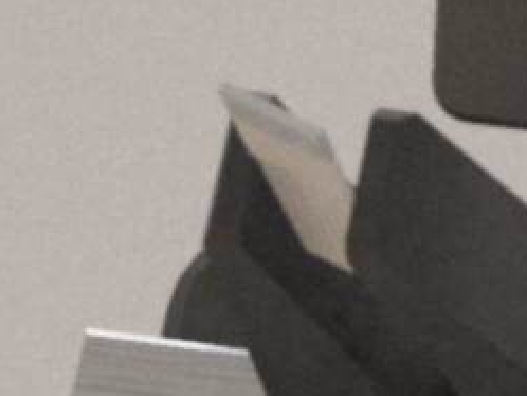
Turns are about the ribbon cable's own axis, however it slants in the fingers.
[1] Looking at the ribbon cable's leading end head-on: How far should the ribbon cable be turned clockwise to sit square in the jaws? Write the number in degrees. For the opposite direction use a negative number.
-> -20
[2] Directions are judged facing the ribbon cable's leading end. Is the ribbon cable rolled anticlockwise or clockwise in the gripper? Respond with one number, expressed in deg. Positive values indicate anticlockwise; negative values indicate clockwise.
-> -20
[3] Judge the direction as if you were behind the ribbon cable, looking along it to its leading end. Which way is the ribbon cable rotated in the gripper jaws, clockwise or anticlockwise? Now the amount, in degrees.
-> 20° anticlockwise
